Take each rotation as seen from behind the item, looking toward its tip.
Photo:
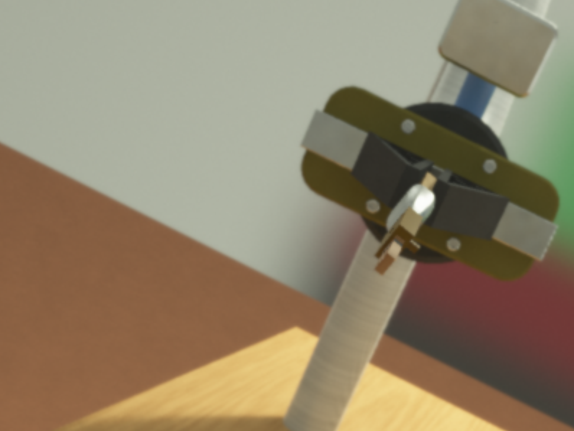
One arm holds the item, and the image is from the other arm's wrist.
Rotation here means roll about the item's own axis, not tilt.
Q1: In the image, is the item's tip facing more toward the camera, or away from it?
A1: toward
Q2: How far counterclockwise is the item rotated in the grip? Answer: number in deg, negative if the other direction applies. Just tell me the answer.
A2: 14
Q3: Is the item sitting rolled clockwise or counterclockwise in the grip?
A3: counterclockwise
